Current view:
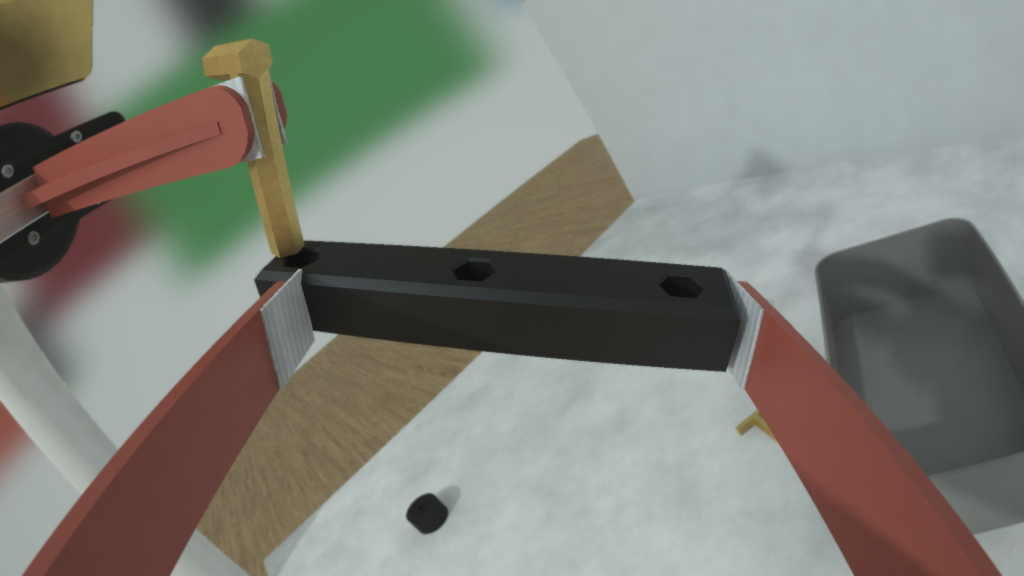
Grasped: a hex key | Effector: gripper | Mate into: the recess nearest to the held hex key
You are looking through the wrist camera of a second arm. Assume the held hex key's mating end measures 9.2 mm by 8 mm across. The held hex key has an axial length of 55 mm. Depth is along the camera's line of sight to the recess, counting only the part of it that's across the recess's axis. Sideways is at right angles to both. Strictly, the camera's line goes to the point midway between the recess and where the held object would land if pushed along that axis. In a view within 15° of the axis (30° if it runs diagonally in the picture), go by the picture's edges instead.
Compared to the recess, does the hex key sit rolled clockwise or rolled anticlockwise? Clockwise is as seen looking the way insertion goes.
clockwise

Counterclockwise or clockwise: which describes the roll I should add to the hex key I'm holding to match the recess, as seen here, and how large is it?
Counterclockwise, 24°.

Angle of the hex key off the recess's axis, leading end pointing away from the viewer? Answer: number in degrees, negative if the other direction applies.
0

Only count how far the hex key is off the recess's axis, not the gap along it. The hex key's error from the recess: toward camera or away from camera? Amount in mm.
Away from camera, 5.6 mm.

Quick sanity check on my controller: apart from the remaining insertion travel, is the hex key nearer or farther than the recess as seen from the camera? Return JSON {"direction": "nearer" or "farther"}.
{"direction": "farther"}

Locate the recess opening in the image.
[302, 257]

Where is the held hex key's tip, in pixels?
[288, 251]

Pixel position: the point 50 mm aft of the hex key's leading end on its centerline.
[246, 59]

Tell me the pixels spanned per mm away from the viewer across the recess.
1.7

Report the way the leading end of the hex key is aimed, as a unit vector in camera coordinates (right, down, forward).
[0.03, 0.83, 0.55]

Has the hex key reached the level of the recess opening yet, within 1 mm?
yes

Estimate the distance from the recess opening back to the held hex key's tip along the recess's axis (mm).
0.2 mm

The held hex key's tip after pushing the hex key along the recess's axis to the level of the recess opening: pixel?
[288, 251]

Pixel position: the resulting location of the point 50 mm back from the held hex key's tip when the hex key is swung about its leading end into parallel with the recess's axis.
[246, 59]

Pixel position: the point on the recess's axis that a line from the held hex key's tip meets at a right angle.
[302, 256]
